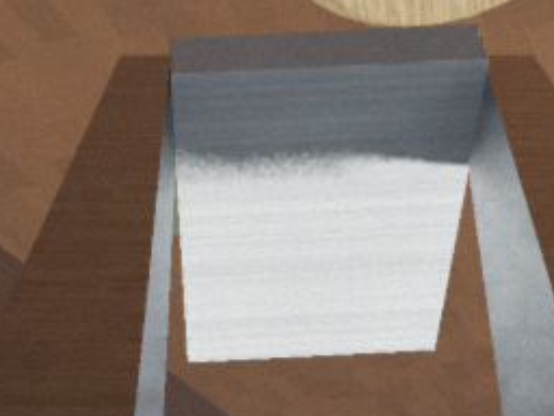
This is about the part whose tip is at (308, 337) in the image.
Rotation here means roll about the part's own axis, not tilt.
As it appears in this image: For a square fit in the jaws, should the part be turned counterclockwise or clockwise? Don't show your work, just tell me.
clockwise
